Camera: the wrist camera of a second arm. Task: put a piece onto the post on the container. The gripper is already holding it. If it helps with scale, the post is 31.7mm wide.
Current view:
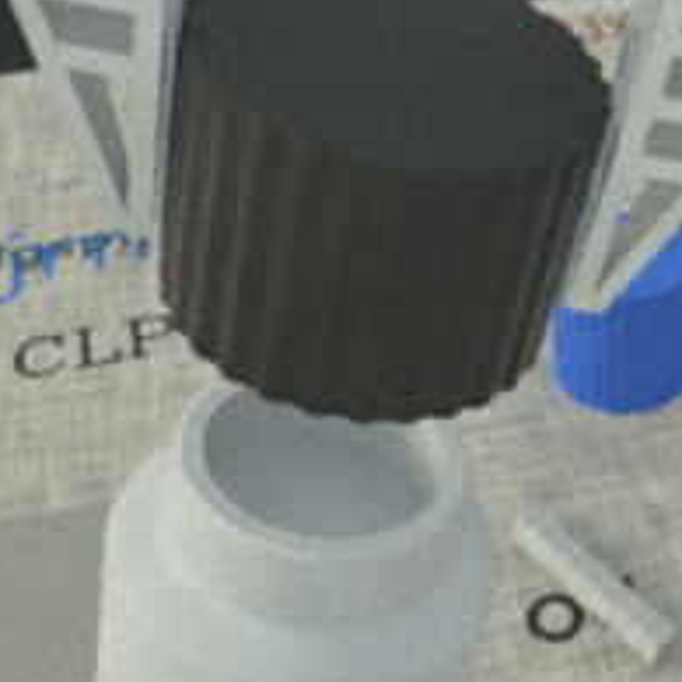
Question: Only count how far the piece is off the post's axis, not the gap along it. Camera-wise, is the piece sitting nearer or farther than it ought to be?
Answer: nearer
